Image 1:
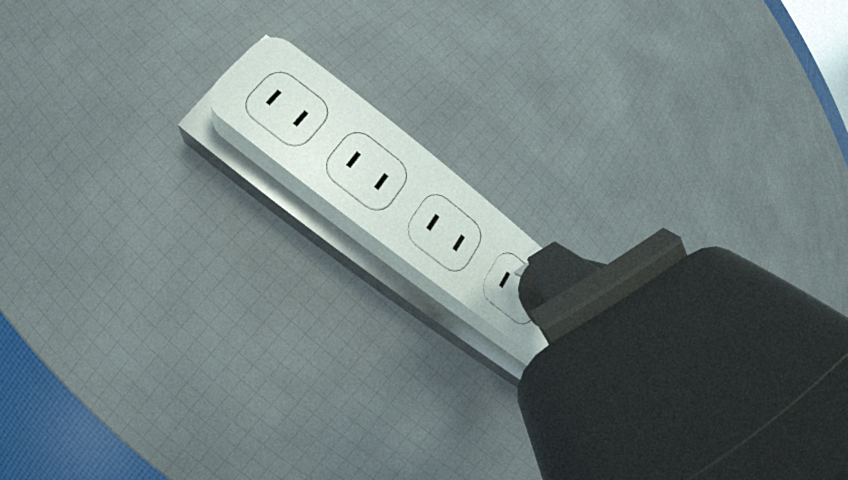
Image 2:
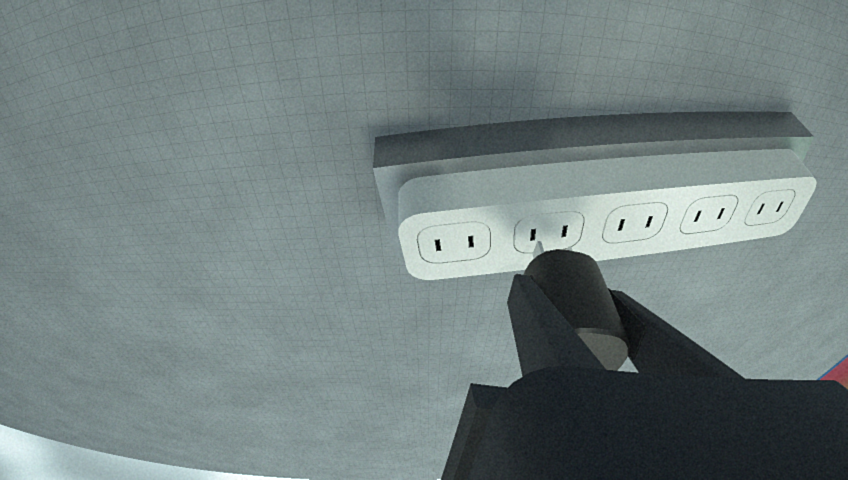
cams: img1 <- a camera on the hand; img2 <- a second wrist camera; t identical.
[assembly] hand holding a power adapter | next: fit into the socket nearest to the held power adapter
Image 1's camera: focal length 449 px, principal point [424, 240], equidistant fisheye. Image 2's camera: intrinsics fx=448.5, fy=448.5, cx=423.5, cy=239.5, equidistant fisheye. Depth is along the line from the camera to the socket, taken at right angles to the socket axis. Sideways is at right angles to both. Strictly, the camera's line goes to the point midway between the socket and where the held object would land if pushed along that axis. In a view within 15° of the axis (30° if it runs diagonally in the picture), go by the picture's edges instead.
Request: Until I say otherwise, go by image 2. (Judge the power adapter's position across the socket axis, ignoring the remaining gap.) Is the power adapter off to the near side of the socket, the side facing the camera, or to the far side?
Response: far

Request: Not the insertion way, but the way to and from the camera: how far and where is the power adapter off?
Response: 3 mm too far from the camera

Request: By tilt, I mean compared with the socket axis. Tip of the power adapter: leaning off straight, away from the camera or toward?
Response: Away

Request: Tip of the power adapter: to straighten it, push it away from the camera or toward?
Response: Toward

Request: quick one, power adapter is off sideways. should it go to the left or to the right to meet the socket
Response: to the right

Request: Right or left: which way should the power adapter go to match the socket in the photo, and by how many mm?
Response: Right, 1 mm

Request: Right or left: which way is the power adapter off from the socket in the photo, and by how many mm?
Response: Left, 1 mm

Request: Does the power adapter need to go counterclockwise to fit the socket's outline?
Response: Yes
